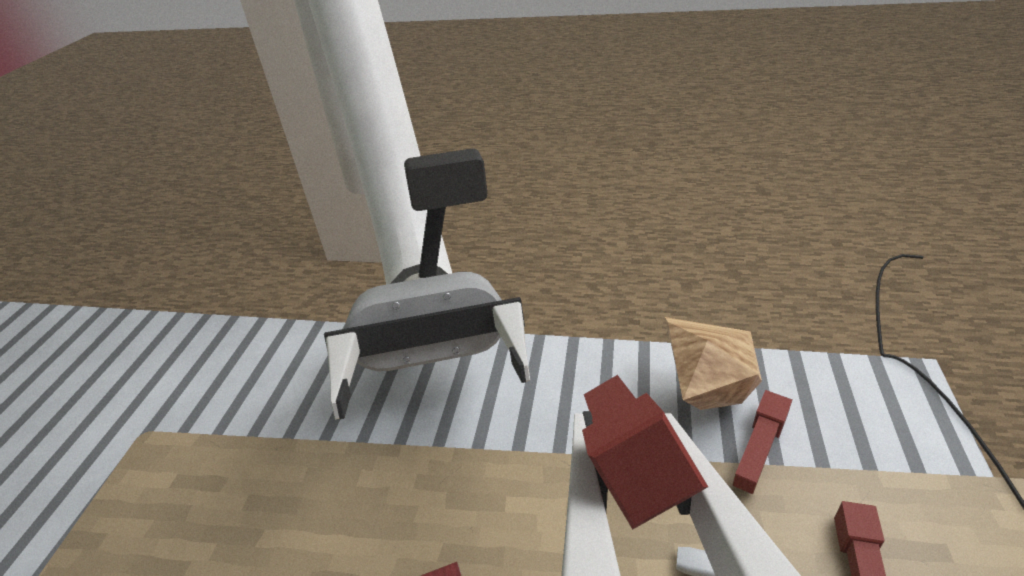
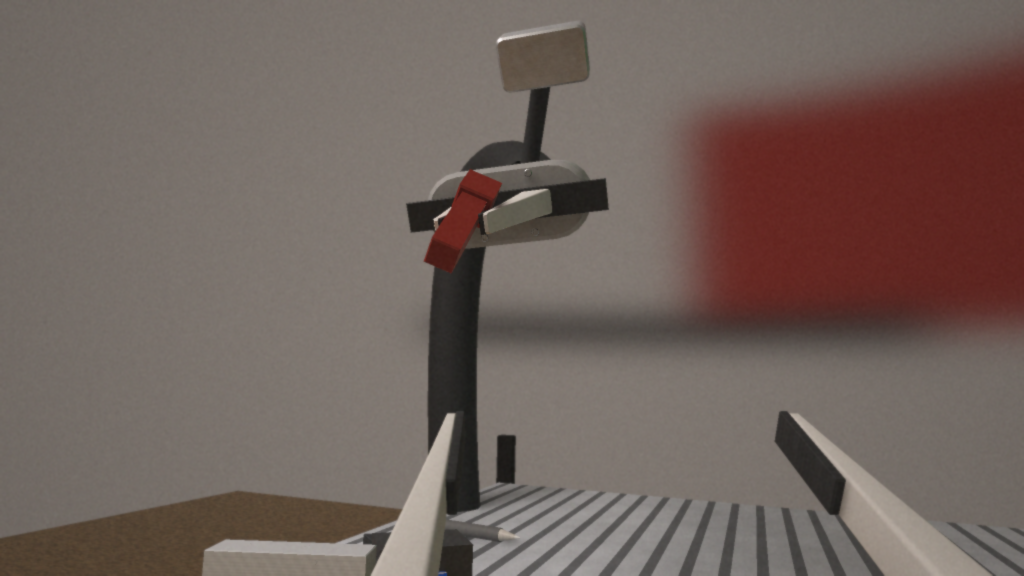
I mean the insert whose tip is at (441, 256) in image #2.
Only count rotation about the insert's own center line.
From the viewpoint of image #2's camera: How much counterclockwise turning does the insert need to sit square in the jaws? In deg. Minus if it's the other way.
31
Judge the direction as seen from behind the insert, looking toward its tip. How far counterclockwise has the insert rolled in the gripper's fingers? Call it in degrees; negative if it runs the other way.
31
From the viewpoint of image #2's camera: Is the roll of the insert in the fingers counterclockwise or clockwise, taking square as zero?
Clockwise
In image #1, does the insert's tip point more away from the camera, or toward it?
Away
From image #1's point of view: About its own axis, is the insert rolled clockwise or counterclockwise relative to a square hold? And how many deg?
Counterclockwise, 31 deg
